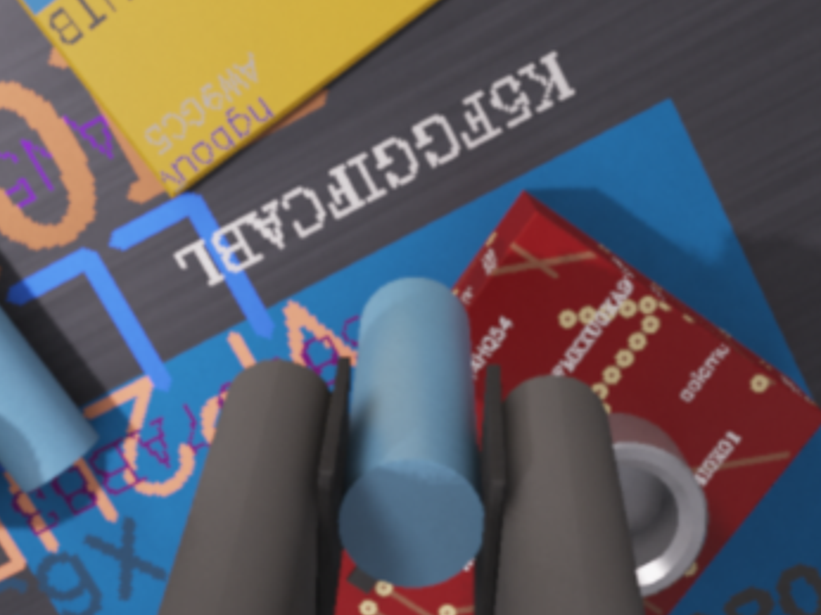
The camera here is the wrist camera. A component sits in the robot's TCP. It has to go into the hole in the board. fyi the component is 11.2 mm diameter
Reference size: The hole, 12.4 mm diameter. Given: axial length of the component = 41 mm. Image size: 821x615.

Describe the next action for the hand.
Swing the component's back end 3° right and 7° closer to the camera, pivoting on its tip. Shift the component 15.4 mm right and 28.1 mm farther from the camera. Then guide it straight in.
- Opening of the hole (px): (624, 524)
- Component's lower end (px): (414, 328)
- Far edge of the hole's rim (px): (638, 574)
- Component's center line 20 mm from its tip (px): (413, 409)
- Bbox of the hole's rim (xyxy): [567, 470, 681, 576]
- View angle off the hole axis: 23°
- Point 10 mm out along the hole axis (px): (640, 560)
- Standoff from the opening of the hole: 1.9 mm
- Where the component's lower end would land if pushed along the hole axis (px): (414, 324)
